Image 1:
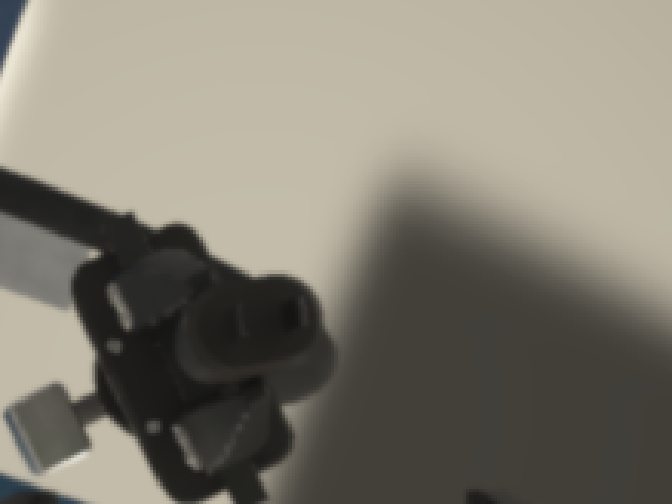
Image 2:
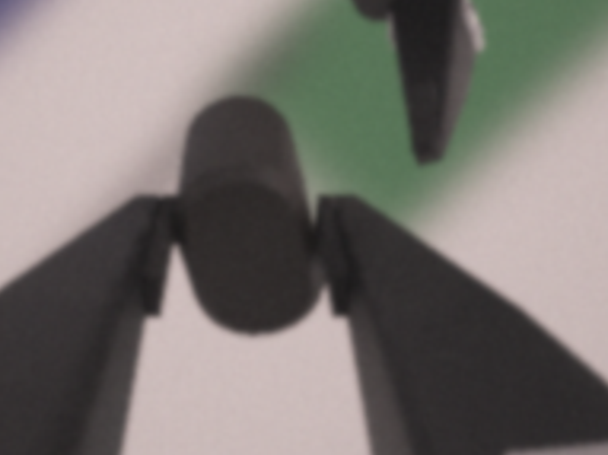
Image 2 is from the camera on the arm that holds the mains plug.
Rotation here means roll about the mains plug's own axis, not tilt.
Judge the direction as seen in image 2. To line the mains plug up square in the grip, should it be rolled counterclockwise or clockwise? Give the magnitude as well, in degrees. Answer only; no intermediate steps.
15 degrees clockwise
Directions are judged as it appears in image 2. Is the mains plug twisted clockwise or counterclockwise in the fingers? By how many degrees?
15 degrees counterclockwise
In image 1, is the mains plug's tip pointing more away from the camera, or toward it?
toward
